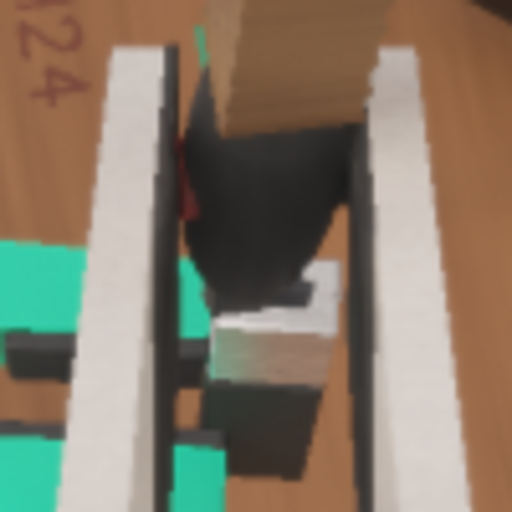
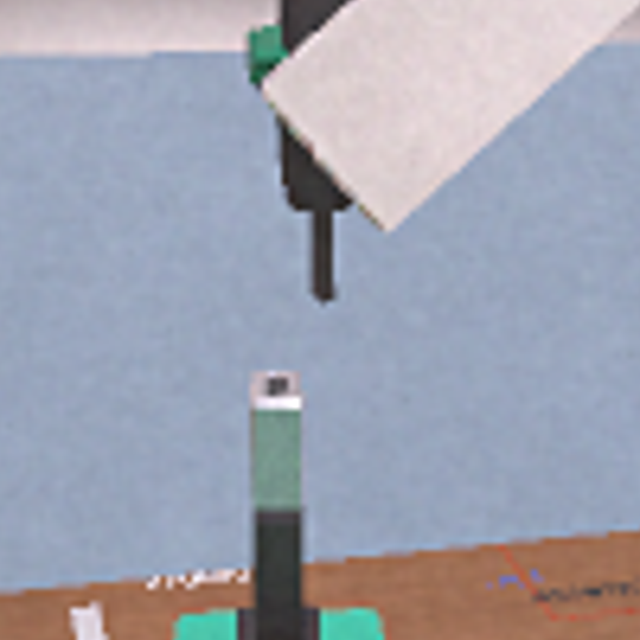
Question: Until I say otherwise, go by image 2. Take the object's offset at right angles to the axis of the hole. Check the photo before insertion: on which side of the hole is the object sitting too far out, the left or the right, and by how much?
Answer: The right, 4.9 mm
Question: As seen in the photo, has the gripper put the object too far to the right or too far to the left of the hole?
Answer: It has put it too far to the right.
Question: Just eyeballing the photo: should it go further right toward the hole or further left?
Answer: It should go further left.
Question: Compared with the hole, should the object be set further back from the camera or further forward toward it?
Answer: Further back
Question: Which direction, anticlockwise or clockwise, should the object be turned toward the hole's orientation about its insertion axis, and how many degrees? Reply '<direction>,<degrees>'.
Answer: clockwise,12
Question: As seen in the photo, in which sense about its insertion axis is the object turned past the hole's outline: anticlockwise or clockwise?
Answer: anticlockwise
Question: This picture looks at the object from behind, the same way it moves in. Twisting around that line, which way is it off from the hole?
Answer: Counterclockwise.
